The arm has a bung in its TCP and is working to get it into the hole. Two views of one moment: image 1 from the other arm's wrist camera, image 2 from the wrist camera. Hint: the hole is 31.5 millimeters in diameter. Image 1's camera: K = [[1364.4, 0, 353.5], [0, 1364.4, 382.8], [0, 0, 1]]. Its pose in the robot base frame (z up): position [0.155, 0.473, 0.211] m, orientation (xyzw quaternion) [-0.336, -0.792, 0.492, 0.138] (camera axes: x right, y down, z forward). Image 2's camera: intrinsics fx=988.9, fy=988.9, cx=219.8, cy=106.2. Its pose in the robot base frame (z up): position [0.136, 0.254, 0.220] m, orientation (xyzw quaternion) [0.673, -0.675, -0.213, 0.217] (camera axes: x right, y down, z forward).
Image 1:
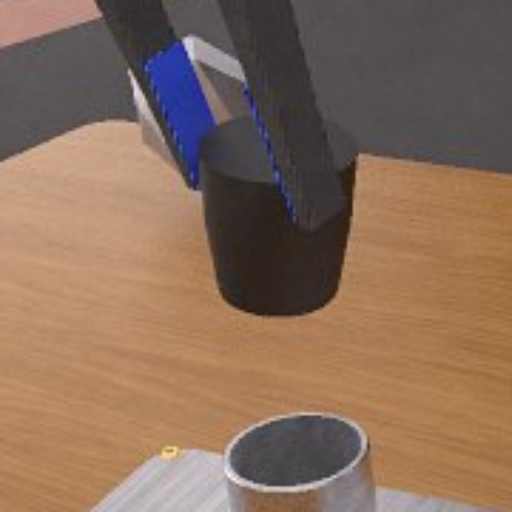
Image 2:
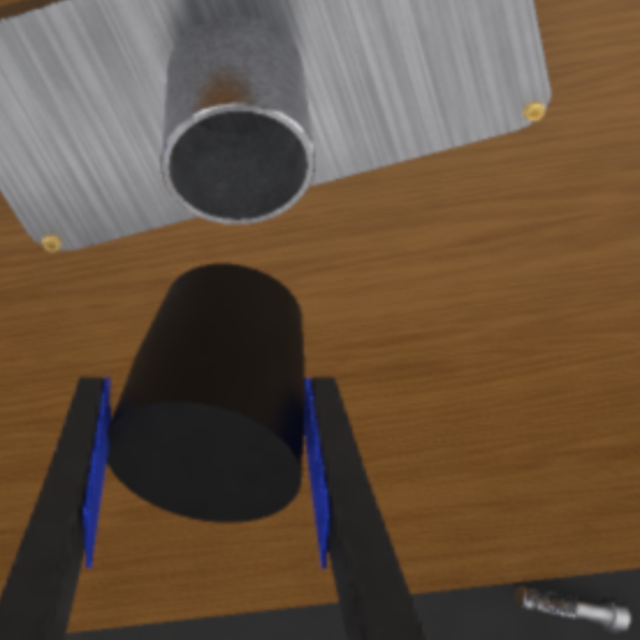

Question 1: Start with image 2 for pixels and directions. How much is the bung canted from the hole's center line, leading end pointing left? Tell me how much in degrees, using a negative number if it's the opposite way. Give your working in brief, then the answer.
Leading end at (233, 312)
30 mm back along its center line: (204, 448)
If it were straight, that would be at (236, 448)
The difference has a component of 31.8 px left
At about 6.01 px/mm, that's 31.8 / 6.01 = 5.3 mm
Its rear end leans asin(5.3 / 30) = 10° that way, so its leading end points right
=> -10
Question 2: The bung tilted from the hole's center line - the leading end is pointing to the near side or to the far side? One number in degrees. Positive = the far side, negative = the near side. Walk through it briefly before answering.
If it were straight, the bung would be seen about 47° from end-on
It's seen about 49° from end-on
Its rear end leans 49 - 47 = 2° to the far side, so its leading end points to the near side
=> -2
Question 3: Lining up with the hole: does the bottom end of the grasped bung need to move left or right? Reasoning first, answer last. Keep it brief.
Leading end at (233, 312), hole at (238, 167)
Gap along the axis ≈ 42.7 mm
Pushed straight in, it lands at (230, 171)
Its miss has a component of 8.1 px left
Scale that way ≈ 4.44 px/mm
Offset = 8.1 / 4.44 = 1.8 mm
=> Right
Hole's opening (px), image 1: (295, 449)
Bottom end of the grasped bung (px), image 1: (278, 285)
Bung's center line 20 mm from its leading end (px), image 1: (278, 203)
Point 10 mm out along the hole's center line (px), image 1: (289, 412)
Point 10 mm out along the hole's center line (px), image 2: (239, 196)
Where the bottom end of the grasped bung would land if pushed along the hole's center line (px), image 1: (303, 450)
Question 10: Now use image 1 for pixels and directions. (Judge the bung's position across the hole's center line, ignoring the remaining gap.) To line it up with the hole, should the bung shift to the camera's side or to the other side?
the other side
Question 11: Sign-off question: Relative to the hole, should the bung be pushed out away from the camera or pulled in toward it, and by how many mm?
Out away from the camera, 0.9 mm
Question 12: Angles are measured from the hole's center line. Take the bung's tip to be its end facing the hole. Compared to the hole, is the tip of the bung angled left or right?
Left.
